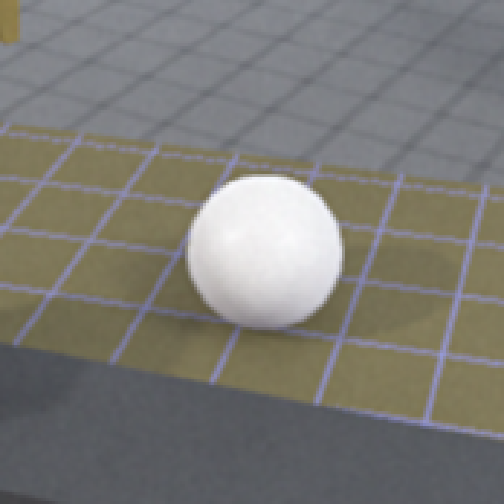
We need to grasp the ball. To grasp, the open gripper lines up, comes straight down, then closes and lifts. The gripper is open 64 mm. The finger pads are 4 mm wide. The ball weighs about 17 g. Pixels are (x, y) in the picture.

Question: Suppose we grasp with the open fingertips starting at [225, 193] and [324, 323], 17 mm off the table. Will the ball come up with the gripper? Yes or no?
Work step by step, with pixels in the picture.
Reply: Way in: clear.
The fingers overlap it by 21 mm from their tips.
Width at the pads: 37 mm
Once gripped, the pads press on it head-on.
Weight: about 17 g
Center of mass: [265, 252], 2 mm horizontally from the middle of where it's gripped
The pads can hold that.
Answer: Yes
